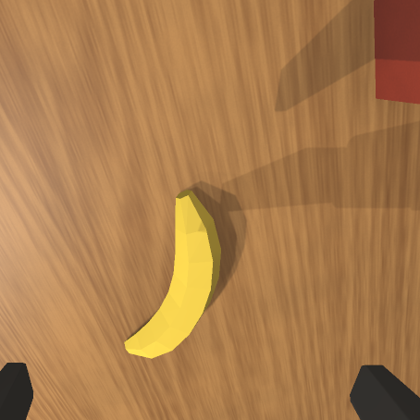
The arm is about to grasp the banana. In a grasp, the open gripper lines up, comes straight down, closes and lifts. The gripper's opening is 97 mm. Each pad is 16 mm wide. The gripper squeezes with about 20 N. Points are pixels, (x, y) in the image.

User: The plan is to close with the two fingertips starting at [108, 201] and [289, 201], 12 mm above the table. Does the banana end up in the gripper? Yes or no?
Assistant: No
